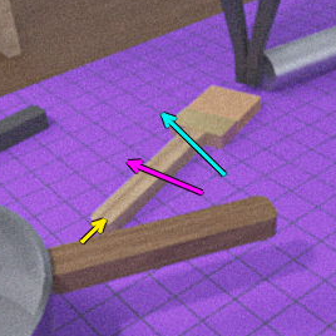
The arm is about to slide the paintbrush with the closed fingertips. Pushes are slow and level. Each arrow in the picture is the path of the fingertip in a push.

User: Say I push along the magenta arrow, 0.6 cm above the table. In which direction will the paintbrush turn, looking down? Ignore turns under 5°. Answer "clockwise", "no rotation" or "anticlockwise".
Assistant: clockwise
